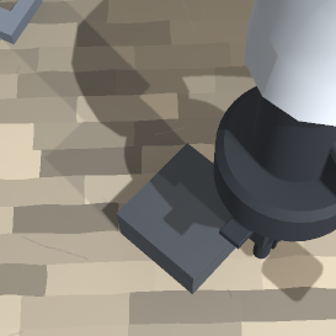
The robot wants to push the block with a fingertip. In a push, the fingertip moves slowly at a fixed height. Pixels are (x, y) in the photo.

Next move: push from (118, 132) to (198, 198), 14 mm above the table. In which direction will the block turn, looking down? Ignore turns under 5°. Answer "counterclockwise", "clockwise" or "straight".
clockwise
